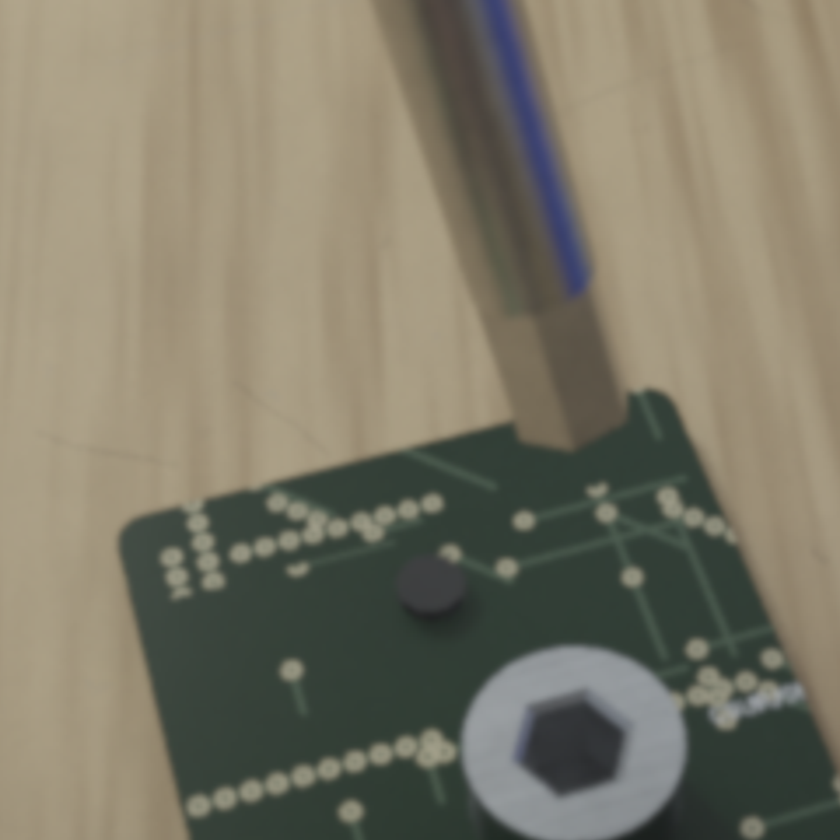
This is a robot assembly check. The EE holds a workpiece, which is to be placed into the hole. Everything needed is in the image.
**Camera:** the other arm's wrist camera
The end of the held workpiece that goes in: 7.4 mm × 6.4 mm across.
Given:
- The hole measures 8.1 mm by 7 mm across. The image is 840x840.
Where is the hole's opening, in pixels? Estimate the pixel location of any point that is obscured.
(574, 742)

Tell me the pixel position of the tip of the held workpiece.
(575, 417)

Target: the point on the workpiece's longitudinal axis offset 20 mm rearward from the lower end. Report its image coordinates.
(483, 116)

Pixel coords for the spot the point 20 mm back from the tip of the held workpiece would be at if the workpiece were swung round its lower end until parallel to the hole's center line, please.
(571, 166)

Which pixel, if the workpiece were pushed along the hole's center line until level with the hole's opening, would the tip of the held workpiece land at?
(580, 701)

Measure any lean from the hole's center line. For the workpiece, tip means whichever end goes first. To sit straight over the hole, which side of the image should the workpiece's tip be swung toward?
Left

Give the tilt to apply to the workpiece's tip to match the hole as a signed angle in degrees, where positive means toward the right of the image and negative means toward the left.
-13°

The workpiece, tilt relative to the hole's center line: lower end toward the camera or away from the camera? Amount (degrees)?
Toward, 14°

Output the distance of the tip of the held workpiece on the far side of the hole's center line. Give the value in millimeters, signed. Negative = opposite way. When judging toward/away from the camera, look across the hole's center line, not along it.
3.5

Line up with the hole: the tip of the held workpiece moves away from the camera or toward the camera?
Toward

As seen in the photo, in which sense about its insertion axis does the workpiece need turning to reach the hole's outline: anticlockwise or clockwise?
clockwise

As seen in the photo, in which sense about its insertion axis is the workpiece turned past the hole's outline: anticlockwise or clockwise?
anticlockwise
